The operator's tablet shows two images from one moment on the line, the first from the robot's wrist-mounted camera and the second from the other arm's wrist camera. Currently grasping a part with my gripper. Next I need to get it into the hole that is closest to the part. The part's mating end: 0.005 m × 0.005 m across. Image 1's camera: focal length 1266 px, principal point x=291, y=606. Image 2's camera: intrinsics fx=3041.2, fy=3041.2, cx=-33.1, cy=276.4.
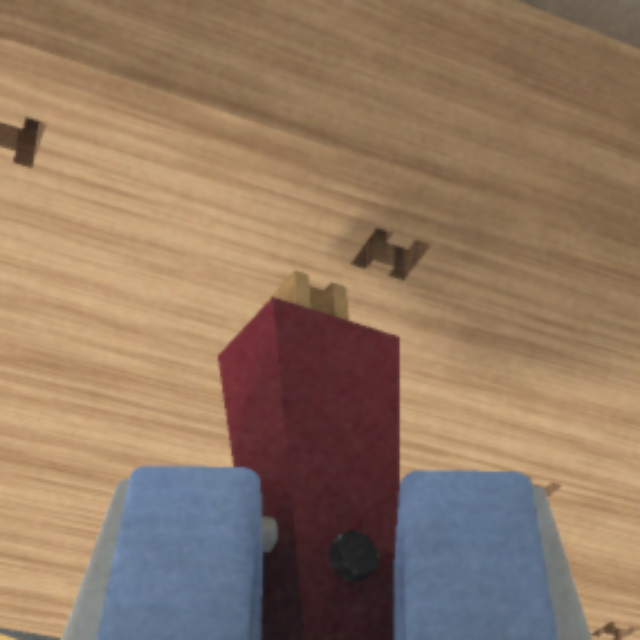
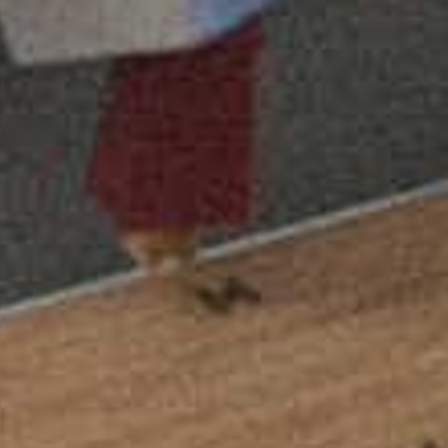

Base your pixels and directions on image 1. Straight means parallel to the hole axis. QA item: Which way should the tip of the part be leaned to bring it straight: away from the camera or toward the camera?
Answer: The tip should be leaned 2° away from the camera.
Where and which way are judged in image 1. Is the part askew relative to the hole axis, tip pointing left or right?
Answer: left
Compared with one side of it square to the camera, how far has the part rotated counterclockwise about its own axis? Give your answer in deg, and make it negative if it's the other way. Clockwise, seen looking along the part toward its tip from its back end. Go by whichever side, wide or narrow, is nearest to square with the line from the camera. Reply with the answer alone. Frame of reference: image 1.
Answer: -34
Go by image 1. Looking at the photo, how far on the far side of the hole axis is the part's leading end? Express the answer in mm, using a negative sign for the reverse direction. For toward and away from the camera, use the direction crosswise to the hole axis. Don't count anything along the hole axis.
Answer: -3.0
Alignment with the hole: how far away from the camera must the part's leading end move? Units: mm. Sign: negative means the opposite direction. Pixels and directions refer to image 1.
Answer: +3.0
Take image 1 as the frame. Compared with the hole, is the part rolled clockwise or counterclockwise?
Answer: clockwise
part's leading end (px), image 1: x=304, y=293
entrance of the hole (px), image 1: x=390, y=254
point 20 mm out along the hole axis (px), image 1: x=391, y=454
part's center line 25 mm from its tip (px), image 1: x=323, y=570
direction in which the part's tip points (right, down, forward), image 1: [-0.05, -0.92, 0.38]
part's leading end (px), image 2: x=158, y=255
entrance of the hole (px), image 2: x=227, y=295
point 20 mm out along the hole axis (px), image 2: x=240, y=99
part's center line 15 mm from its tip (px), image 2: x=179, y=101
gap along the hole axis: 6.6 mm
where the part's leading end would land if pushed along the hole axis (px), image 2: x=155, y=318
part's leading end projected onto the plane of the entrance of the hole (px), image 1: x=306, y=230
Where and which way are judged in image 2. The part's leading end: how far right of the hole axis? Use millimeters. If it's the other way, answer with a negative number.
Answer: -6.3
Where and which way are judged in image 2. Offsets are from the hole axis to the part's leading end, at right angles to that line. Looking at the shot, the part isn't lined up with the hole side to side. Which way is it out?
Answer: Left
